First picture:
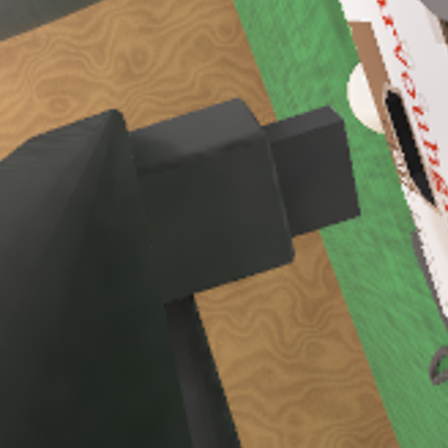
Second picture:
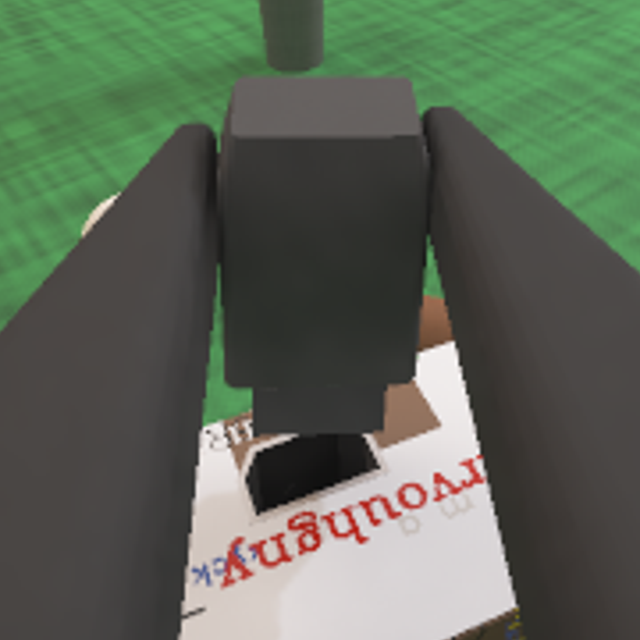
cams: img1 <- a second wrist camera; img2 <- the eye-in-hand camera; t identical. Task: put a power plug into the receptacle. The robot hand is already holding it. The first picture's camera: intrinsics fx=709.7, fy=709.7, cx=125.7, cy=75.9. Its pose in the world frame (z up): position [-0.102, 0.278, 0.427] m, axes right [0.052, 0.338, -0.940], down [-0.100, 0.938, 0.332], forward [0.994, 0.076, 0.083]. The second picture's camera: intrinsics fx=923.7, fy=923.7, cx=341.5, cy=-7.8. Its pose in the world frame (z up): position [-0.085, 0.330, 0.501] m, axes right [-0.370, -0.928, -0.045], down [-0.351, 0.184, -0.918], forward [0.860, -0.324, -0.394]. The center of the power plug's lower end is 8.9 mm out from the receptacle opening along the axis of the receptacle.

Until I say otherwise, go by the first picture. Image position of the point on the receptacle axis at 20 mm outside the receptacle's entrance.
(267, 192)
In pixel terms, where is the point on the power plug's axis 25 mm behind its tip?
(167, 210)
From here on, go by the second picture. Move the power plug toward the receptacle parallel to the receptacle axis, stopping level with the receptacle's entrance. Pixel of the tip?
(321, 459)
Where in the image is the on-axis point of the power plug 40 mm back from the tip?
(324, 137)
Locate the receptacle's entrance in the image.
(308, 463)
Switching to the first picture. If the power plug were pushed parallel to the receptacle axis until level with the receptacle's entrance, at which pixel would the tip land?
(404, 133)
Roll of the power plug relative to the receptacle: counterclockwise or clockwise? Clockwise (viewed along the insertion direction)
clockwise
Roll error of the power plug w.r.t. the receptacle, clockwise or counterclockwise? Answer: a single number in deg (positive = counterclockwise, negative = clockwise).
-18
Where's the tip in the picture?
(341, 155)
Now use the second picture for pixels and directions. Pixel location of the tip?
(317, 407)
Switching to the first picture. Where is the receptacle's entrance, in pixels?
(407, 145)
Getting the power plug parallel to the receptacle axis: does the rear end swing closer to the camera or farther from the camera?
farther
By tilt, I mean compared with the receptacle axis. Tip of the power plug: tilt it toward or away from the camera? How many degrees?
Toward, 6°
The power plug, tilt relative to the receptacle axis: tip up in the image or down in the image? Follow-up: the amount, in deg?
down, 1°
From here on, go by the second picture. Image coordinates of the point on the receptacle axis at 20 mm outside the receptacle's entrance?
(297, 339)
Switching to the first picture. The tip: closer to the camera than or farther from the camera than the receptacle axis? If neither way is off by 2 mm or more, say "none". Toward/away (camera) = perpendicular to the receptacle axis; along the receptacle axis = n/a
none
